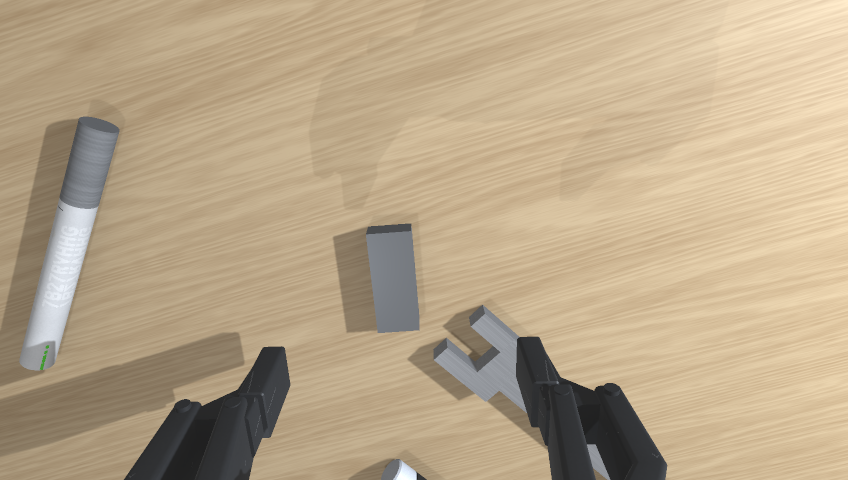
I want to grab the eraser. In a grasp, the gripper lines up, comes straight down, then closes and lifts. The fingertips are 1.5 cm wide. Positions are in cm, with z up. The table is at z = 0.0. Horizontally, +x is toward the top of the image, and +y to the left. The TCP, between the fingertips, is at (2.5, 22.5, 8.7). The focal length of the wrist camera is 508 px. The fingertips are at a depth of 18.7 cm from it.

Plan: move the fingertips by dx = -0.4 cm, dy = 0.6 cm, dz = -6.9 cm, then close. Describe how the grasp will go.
The fingers miss it, and close on air.
